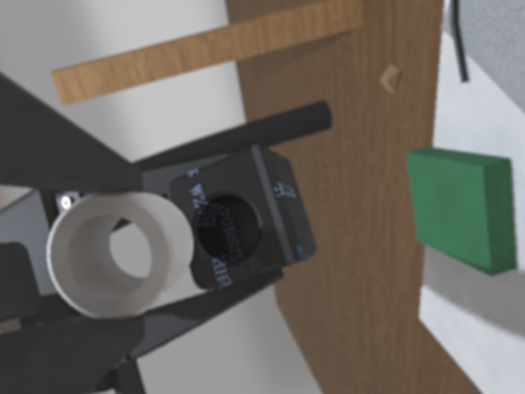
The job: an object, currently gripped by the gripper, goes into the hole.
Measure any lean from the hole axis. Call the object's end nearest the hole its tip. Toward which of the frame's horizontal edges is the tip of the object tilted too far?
Toward the top edge

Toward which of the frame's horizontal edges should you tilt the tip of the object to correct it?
Toward the bottom edge

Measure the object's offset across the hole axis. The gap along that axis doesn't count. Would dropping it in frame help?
No

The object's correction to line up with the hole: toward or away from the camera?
Away

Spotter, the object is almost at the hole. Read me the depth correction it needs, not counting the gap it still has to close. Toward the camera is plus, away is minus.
-3.9 mm

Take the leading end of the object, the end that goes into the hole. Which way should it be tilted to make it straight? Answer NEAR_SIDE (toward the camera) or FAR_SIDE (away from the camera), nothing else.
NEAR_SIDE

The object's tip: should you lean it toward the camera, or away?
toward

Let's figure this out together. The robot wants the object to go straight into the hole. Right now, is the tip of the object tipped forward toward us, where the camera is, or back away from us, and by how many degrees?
Back away from us, 18 degrees.
